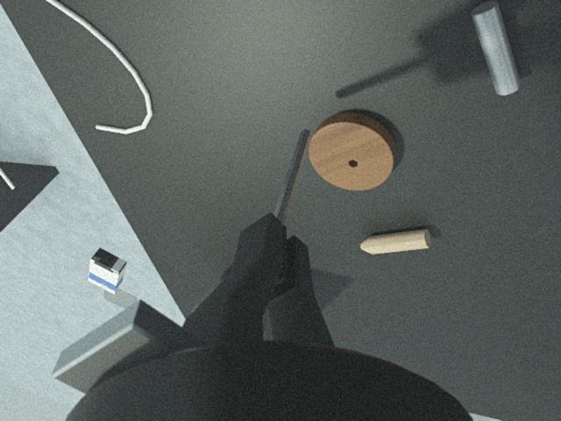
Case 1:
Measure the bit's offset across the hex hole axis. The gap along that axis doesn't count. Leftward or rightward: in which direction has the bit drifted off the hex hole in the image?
Leftward
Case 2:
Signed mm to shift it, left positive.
-24.0 mm
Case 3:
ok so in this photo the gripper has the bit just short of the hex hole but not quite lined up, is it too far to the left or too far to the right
too far to the left
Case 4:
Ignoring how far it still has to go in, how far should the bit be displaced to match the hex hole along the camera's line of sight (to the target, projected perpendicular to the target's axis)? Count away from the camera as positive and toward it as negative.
+17.1 mm
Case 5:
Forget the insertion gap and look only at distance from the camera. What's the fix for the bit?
Move it away from the camera.
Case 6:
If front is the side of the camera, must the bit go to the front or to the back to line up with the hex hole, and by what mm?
To the back, 17.1 mm.
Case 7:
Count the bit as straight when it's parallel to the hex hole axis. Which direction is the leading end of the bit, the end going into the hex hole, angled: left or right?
left
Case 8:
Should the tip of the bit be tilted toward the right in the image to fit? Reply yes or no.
yes
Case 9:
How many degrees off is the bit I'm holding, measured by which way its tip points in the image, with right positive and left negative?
-6°
